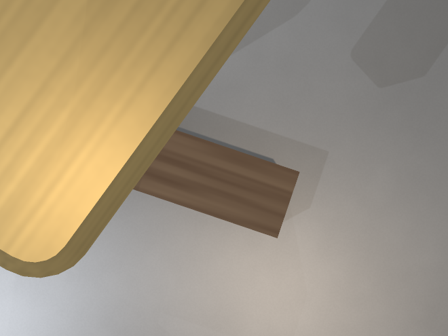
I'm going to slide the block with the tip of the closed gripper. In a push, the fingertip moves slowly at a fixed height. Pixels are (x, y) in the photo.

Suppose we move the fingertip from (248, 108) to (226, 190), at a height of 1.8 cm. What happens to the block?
It slides, and turns clockwise by about 30° (seen from above).
